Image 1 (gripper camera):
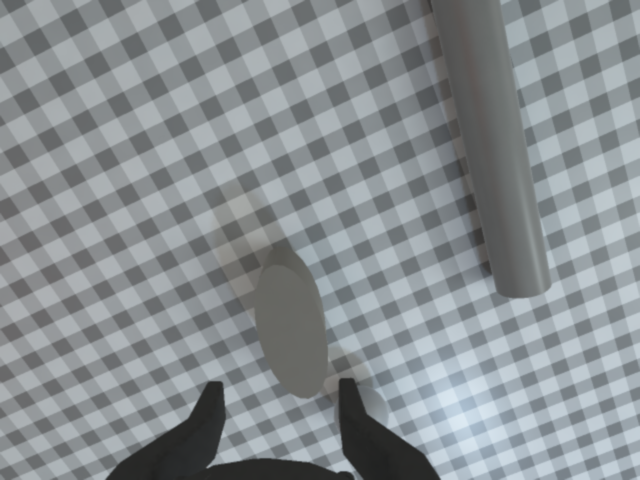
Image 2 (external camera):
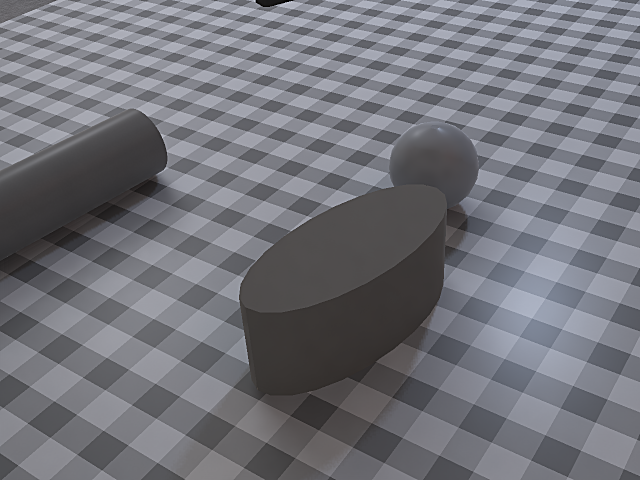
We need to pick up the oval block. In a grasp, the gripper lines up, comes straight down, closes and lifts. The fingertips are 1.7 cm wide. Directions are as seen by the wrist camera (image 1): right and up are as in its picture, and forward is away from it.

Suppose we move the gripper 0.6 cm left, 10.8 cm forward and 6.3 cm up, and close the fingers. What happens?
The fingers miss it, and close on air.

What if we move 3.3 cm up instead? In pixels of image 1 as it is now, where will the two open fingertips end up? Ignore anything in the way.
(224, 310) and (338, 307)

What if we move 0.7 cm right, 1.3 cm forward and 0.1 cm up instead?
(249, 386) and (354, 384)

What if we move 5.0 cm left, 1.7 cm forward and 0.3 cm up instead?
(110, 376) and (213, 373)

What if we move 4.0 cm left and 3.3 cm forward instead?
(150, 372) and (244, 370)

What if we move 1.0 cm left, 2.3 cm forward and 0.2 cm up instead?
(213, 374) and (312, 372)

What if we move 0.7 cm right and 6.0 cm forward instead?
(266, 355) and (347, 353)

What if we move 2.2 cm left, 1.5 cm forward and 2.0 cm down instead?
(178, 437) and (282, 434)

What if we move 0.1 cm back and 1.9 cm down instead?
(224, 455) and (338, 452)
